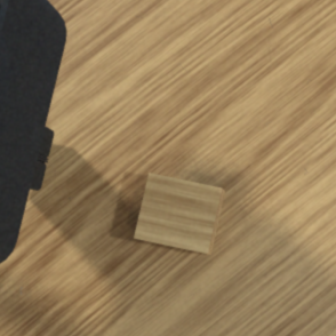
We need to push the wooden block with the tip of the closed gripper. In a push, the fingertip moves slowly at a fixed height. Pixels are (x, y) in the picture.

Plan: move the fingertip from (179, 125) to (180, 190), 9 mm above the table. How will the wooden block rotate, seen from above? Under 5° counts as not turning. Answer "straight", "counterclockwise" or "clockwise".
straight
